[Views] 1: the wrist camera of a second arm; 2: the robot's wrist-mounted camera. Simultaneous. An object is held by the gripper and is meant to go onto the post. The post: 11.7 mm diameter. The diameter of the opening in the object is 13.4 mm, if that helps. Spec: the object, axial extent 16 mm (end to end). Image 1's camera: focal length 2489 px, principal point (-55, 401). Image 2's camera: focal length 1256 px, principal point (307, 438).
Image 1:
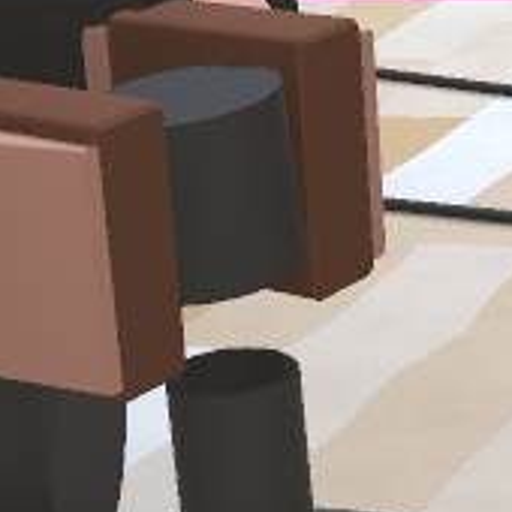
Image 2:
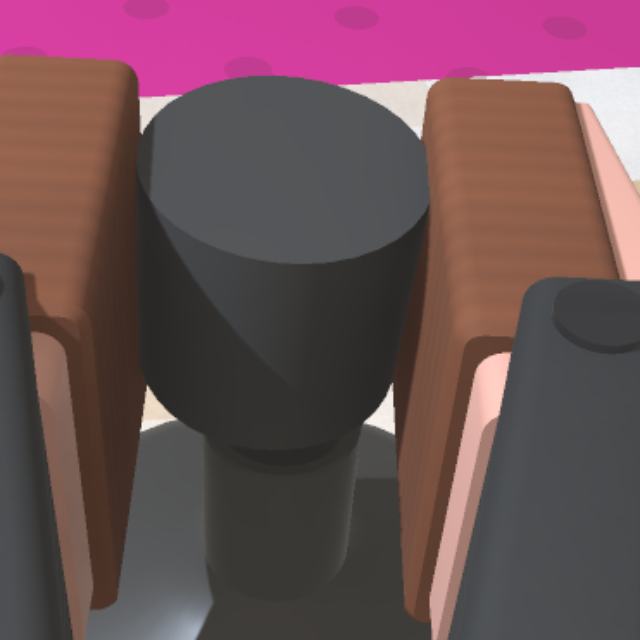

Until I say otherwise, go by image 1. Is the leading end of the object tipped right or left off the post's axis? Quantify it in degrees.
right, 3°

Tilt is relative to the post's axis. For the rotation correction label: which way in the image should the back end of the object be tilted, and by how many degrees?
Right, 3°

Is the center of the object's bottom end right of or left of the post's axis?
left

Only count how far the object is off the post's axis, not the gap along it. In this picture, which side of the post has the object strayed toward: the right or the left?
It has strayed toward the left.

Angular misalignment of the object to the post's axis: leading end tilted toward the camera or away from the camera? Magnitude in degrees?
0°

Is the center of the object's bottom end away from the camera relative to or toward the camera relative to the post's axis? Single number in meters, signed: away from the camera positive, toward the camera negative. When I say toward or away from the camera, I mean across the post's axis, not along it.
+0.0025

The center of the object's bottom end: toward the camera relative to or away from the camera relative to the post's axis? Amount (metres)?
away, 0.0025 m

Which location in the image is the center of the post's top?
(231, 371)

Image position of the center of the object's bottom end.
(210, 270)

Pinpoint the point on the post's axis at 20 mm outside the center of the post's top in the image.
(208, 150)

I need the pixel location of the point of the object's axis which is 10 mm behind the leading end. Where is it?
(191, 160)

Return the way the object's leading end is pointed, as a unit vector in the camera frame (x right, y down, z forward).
[0.20, 0.91, 0.37]

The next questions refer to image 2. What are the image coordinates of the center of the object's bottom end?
(267, 354)

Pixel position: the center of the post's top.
(282, 416)

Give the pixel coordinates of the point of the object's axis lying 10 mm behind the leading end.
(278, 240)

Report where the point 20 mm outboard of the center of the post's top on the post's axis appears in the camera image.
(293, 193)

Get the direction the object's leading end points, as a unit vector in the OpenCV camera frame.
[-0.09, 0.64, 0.76]

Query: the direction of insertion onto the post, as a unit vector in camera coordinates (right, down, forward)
[-0.05, 0.67, 0.74]

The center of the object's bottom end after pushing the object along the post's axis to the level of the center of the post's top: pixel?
(264, 440)

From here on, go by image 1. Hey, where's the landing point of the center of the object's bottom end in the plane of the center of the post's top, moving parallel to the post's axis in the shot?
(219, 361)

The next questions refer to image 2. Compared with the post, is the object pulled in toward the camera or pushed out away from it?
Pulled in

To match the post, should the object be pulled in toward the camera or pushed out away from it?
Pushed out

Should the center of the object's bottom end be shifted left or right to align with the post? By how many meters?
right, 0.0012 m

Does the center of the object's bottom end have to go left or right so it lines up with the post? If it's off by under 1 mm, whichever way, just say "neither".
right

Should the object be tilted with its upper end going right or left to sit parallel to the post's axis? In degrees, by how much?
left, 2°

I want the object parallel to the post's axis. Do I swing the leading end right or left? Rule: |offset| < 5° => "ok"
ok
